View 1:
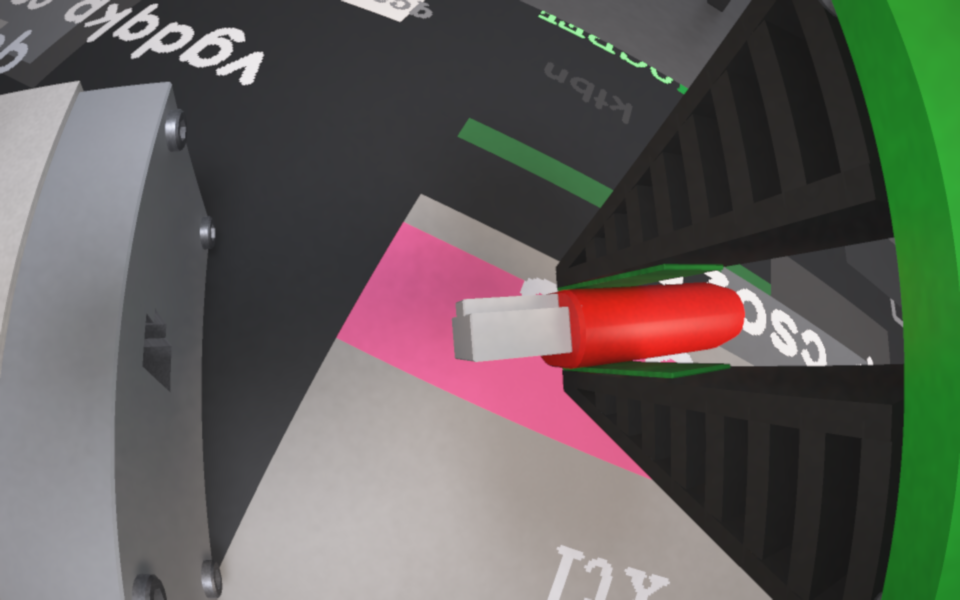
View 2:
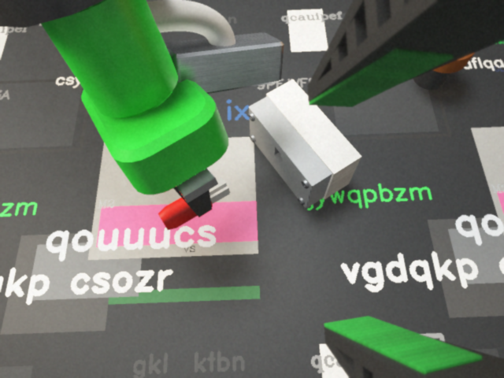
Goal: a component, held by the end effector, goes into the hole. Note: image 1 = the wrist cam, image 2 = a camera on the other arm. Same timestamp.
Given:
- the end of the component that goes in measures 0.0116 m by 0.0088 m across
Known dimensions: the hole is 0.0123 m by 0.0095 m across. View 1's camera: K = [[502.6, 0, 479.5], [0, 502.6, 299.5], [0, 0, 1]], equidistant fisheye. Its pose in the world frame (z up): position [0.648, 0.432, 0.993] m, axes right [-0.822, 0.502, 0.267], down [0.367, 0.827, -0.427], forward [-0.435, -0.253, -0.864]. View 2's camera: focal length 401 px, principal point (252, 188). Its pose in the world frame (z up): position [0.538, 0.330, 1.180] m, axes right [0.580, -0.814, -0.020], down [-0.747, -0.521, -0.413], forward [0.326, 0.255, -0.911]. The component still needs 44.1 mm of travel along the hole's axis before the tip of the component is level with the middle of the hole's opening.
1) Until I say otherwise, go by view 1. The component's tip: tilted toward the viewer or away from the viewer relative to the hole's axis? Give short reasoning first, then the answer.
If it were straight, the component would be seen about 106° from end-on
It's seen about 104° from end-on
Its rear end leans 106 - 104 = 2° toward the viewer, so its tip points away from the viewer
So: away
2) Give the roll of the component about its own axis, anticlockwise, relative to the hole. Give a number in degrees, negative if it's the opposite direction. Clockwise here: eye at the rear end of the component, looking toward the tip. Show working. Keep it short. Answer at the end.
Across its tip, its midline runs from (459, 308) to (464, 368)
Matched to the hole, that would run from (457, 310) to (466, 366)
So it's rolled about 21° anticlockwise
So: 21
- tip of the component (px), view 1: (461, 338)
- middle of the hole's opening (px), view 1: (158, 355)
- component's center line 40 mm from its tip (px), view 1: (680, 318)
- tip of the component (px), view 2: (225, 185)
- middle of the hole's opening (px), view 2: (277, 154)
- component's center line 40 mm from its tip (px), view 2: (175, 214)
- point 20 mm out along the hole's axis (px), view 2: (254, 168)
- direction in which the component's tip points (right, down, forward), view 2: [0.84, -0.49, 0.25]
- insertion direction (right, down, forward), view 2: [0.83, -0.51, 0.21]
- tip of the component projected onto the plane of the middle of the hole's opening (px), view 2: (277, 154)
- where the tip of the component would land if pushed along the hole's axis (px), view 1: (158, 354)
